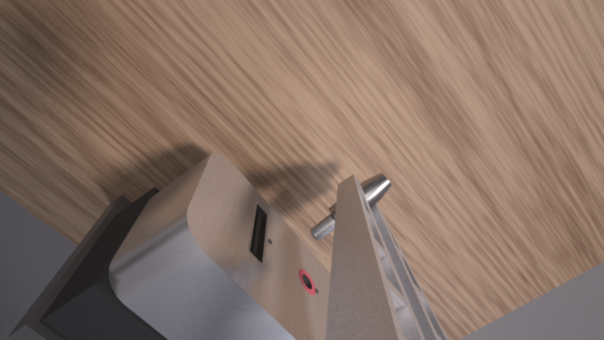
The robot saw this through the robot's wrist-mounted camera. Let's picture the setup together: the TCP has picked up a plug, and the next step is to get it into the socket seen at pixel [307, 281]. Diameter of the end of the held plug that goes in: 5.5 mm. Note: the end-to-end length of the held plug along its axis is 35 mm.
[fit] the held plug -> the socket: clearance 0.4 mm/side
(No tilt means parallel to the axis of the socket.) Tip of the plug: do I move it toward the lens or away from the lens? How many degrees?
Away from the lens, 8°

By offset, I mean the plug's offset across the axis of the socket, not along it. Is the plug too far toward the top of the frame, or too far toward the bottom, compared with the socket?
Too far toward the top

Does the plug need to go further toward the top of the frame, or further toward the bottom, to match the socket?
Further toward the bottom

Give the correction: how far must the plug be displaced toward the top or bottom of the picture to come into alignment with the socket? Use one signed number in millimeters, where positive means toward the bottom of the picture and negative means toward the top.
+13.5 mm

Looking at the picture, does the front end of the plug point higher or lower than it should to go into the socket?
lower

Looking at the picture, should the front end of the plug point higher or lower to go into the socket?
higher

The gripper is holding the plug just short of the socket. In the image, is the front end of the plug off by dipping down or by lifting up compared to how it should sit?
down
